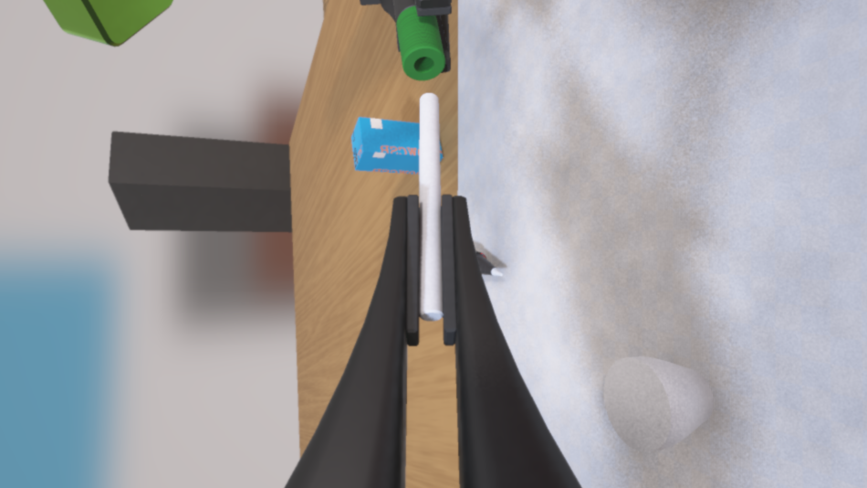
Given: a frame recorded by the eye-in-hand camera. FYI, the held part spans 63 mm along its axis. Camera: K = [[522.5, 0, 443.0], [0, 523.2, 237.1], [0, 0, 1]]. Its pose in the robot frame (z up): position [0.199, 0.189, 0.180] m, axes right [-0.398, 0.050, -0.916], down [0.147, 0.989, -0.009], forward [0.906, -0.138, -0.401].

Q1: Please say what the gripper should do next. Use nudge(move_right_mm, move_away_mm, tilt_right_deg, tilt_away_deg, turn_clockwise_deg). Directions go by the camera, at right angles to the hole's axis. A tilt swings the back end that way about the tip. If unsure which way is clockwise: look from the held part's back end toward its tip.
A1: nudge(0.2, -1.5, 7, 3, 0)
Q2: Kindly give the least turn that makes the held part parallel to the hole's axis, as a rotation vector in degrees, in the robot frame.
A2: [-7, -3, 0]
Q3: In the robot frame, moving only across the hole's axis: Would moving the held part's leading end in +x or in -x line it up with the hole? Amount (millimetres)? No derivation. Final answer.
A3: -x, 1.3 mm
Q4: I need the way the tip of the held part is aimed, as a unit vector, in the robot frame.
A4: [0.38, -0.90, -0.19]
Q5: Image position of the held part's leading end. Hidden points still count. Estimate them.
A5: [429, 99]
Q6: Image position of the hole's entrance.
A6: [424, 65]
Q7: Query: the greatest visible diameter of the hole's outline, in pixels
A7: 20 px
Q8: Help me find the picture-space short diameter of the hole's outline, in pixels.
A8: 16 px
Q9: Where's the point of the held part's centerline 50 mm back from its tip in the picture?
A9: [430, 259]
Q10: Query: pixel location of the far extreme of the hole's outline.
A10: [425, 72]
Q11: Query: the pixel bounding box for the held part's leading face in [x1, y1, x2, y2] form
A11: [421, 93, 436, 105]
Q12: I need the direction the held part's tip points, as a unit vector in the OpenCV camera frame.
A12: [-0.02, -0.84, 0.55]
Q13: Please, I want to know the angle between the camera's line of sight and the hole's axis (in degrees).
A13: 41 deg
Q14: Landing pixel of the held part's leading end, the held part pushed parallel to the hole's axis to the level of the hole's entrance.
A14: [423, 69]
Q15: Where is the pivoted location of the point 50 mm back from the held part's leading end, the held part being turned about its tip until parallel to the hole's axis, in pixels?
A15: [457, 262]
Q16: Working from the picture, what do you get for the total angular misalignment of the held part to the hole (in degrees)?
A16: 7 deg
